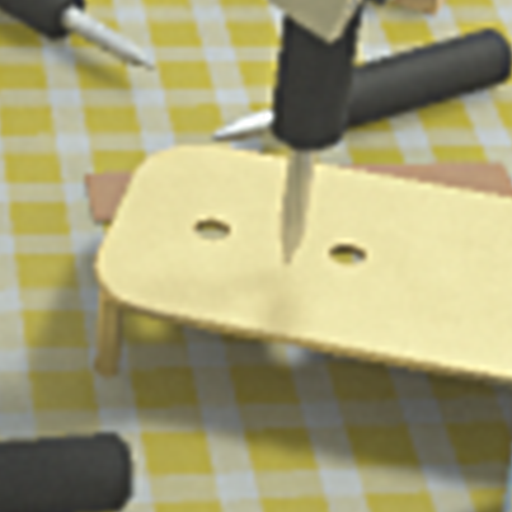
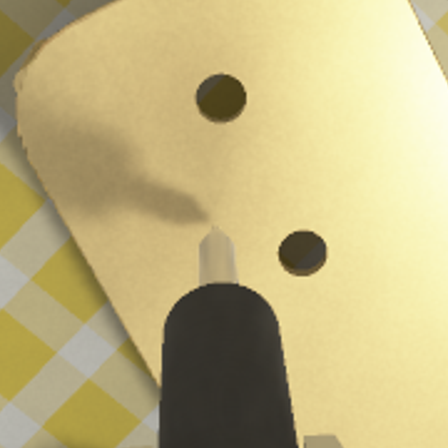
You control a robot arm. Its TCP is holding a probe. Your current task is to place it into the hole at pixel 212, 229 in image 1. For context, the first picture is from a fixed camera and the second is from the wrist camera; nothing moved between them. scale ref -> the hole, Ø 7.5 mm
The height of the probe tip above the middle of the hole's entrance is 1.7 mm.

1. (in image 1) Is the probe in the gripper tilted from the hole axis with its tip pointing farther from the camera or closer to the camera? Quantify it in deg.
Farther, 1 deg
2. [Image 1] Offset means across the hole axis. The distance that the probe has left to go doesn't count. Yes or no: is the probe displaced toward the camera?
Yes
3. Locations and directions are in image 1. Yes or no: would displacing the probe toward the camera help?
No
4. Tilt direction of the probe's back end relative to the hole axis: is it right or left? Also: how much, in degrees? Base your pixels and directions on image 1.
Right, 1 deg
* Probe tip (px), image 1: (287, 264)
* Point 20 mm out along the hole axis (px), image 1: (219, 144)
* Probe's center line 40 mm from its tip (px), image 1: (312, 88)
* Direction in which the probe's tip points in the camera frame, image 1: [-0.10, 0.84, 0.53]
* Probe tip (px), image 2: (215, 227)
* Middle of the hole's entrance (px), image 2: (221, 98)
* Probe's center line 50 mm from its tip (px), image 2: (226, 430)
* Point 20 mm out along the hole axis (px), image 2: (224, 142)
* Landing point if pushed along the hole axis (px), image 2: (215, 222)
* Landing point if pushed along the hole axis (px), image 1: (286, 271)
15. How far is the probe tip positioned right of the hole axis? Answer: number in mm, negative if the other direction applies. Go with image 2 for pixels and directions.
-2.0
